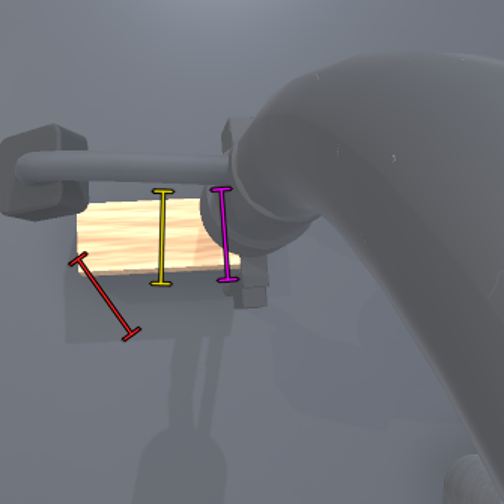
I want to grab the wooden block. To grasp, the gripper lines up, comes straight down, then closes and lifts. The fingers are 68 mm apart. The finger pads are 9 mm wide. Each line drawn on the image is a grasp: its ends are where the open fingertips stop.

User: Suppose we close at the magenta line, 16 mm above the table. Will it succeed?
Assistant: Yes.
